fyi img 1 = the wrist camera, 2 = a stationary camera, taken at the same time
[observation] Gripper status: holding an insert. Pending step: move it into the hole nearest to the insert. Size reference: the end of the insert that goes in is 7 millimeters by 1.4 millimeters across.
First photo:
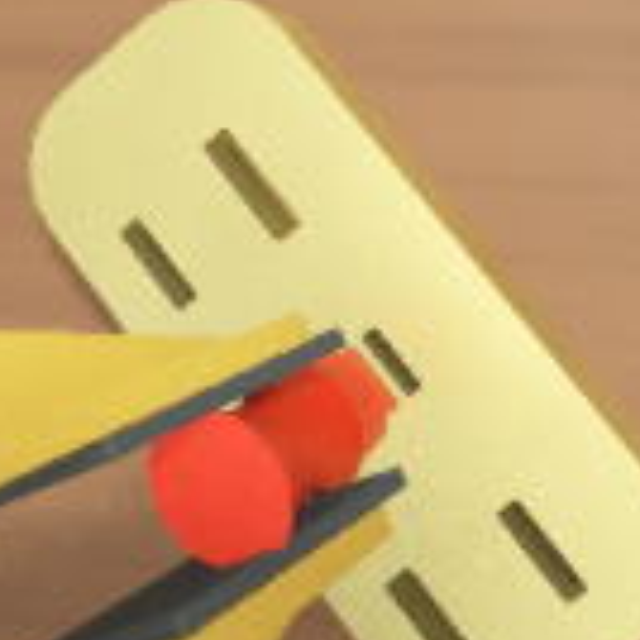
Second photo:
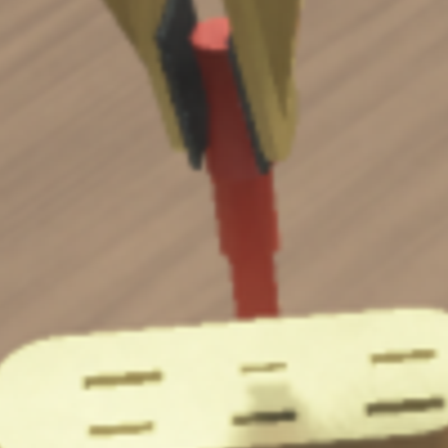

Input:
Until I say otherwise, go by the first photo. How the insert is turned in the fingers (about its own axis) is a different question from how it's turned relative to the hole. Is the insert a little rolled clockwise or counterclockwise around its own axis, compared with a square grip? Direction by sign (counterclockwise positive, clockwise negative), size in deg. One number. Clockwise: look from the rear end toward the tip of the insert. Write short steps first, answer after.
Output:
Across its tip, its midline runs from (351, 351) to (394, 405)
Square in the fingers, that would run from (359, 346) to (386, 409)
So it's rolled about 16° counterclockwise
Answer: +16
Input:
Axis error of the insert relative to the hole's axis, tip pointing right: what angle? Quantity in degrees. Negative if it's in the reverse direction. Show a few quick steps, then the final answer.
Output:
Tip at (373, 378)
50 mm back along its center line: (235, 477)
If it were straight, that would be at (231, 472)
The difference has a component of 3.2 px right
At about 14.29 px/mm, that's 3.2 / 14.29 = 0.2 mm
Its rear end leans asin(0.2 / 50) = 0° that way
Answer: 0
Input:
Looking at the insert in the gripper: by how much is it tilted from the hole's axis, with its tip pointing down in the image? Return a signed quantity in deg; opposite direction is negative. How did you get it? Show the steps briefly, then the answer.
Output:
Tip at (373, 378)
50 mm back along its center line: (235, 477)
If it were straight, that would be at (231, 472)
The difference has a component of 5.5 px down in the image
At about 15.06 px/mm, that's 5.5 / 15.06 = 0.4 mm
Its rear end leans asin(0.4 / 50) = 0° that way
Answer: 0
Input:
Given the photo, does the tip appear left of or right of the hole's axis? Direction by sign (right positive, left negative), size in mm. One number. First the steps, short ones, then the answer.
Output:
Tip at (373, 378), hole at (391, 361)
Gap along the axis ≈ 10.4 mm
Pushed straight in, it lands at (392, 364)
Its miss has a component of 1.2 px right
Scale that way ≈ 9.9 px/mm
Offset = 1.2 / 9.9 = 0.1 mm
Answer: +0.1
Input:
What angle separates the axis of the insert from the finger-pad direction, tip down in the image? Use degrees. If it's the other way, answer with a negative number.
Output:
0
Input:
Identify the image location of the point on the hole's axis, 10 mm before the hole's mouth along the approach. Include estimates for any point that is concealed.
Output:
(372, 374)
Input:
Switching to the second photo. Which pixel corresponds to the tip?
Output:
(258, 316)
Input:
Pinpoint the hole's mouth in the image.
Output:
(262, 367)
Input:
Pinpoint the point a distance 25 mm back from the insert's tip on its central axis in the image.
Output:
(243, 188)
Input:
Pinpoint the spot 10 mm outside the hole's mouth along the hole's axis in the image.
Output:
(256, 318)
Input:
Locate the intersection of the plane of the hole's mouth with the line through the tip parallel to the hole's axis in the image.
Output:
(264, 368)
